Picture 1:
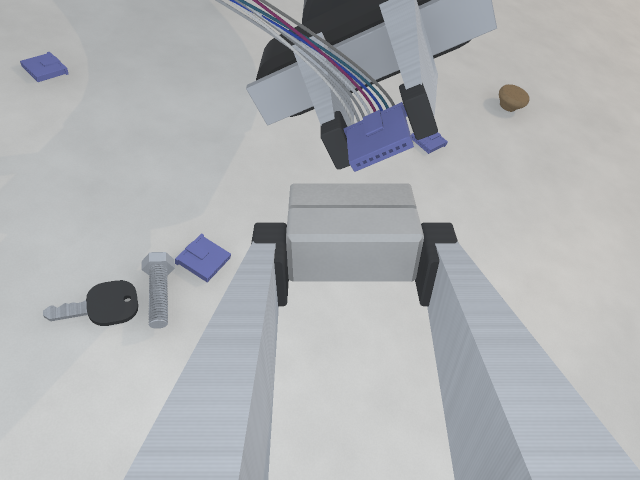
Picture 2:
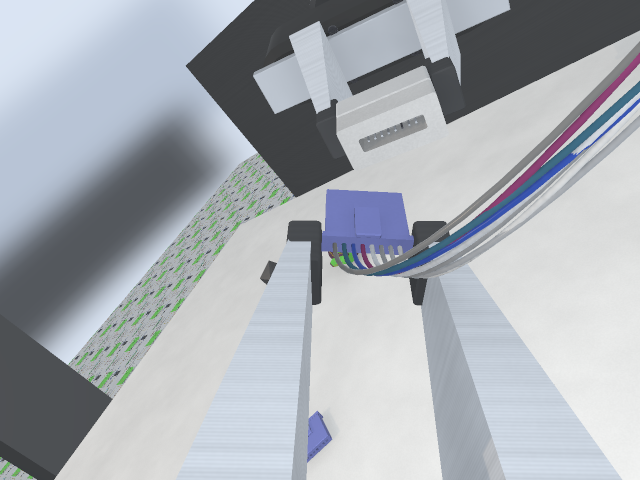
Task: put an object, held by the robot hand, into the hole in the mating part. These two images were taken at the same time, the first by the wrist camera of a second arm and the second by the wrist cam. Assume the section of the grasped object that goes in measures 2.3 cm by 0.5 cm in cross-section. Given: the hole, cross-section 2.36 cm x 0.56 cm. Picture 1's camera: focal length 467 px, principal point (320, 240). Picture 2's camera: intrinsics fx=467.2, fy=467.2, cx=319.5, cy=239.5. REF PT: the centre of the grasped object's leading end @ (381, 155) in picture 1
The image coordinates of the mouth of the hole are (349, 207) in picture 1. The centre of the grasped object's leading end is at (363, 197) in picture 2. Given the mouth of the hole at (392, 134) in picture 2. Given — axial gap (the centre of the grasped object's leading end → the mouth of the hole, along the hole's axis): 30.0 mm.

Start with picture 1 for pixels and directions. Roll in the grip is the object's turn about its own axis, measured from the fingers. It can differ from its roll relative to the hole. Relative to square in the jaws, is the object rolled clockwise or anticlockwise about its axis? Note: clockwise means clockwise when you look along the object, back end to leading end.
clockwise
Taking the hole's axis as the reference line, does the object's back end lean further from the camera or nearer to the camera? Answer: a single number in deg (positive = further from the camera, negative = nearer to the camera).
-3
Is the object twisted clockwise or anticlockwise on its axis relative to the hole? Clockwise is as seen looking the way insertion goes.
clockwise
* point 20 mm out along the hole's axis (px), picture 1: (346, 171)
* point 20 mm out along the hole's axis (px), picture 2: (398, 165)
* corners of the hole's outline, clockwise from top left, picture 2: (358, 140), (423, 113), (427, 127), (363, 152)
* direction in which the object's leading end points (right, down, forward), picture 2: [0.03, -0.63, 0.78]
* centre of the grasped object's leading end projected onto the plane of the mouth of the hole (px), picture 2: (359, 146)
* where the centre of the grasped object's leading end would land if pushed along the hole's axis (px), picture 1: (390, 207)
